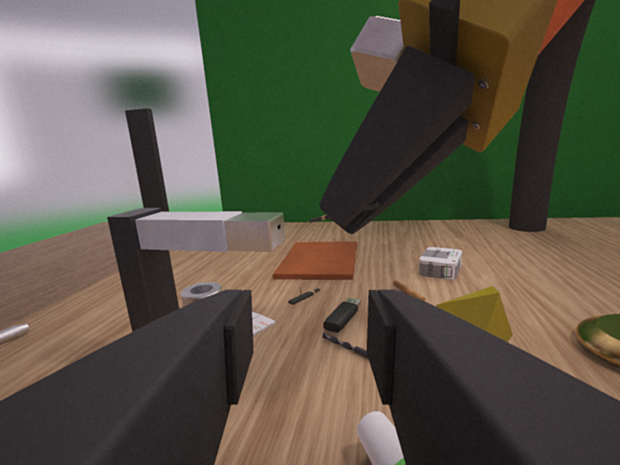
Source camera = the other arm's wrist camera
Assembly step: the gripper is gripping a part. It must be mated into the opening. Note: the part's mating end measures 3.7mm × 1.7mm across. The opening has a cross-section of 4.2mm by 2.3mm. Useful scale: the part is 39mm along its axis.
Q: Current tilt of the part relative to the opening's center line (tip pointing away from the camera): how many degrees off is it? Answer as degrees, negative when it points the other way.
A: 11
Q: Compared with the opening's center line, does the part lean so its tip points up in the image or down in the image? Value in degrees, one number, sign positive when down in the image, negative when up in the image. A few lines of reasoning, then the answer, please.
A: Tip at (310, 220)
30 mm back along its center line: (361, 208)
If it were straight, that would be at (365, 220)
The difference has a component of 12.0 px up in the image
At about 1.93 px/mm, that's 12.0 / 1.93 = 6.2 mm
Its back end leans asin(6.2 / 30) = 12° that way, so its tip points down in the image
Answer: 12
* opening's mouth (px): (279, 227)
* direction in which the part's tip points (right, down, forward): [-0.86, 0.19, 0.47]
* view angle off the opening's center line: 68 degrees
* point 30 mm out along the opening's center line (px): (331, 227)
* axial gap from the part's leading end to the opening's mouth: 17.7 mm
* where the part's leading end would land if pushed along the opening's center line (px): (280, 220)
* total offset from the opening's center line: 4.5 mm
